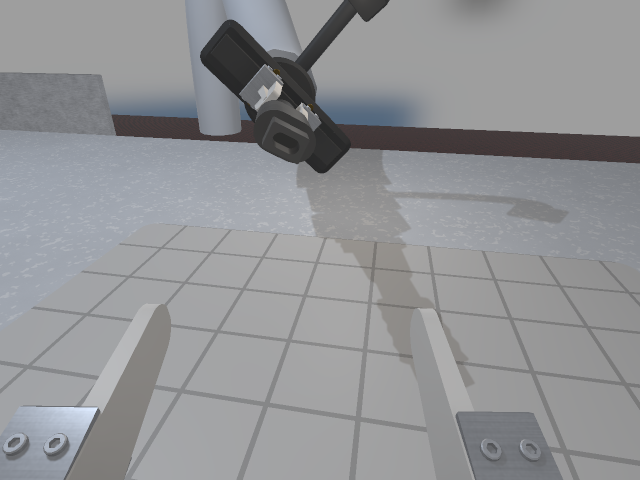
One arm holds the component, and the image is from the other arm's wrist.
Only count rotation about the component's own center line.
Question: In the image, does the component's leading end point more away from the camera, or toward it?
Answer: toward
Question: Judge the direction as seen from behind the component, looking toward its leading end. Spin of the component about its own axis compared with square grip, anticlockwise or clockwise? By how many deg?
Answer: 17° clockwise
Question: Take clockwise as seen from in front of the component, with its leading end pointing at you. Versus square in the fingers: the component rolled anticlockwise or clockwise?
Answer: anticlockwise
